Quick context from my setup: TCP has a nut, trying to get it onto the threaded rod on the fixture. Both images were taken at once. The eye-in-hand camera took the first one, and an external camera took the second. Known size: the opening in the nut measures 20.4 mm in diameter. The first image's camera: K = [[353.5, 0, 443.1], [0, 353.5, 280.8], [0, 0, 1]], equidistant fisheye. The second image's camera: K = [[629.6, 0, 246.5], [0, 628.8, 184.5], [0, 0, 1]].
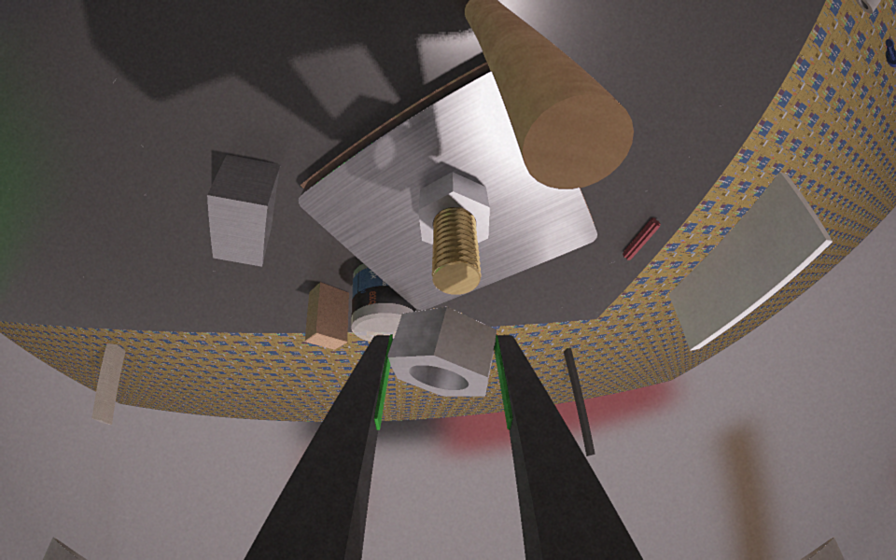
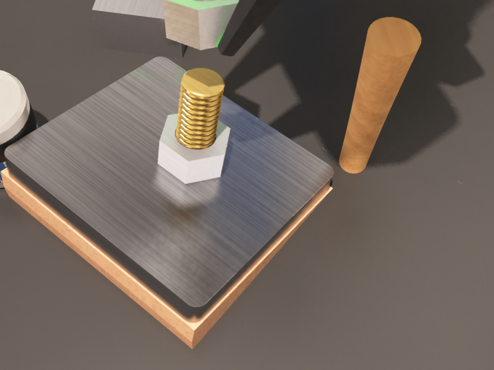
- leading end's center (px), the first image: [449, 334]
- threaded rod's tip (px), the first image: [456, 280]
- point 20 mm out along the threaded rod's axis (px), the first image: [457, 321]
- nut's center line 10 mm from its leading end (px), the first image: [443, 359]
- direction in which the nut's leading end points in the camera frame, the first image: [0.23, -0.79, 0.57]
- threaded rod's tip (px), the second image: [203, 80]
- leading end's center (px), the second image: [208, 30]
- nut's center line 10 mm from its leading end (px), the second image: [207, 7]
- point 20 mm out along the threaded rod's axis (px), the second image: [208, 45]
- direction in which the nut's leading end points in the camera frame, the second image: [0.01, 0.78, 0.63]
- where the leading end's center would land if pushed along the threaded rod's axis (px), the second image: [201, 76]
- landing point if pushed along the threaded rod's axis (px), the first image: [449, 279]

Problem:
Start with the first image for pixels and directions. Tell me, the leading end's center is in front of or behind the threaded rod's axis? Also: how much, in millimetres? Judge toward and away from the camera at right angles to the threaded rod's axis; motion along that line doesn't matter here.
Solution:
0.3 mm in front

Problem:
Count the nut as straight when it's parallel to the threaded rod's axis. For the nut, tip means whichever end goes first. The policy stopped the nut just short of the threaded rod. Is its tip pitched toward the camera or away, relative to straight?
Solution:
Its tip is pitched toward the camera.

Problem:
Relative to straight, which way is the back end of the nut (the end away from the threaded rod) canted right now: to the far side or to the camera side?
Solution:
Far side

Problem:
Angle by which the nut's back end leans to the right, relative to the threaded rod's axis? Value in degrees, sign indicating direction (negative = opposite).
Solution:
-13

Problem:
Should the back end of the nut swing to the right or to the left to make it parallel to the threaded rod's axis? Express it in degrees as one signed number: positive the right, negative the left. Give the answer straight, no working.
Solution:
+13
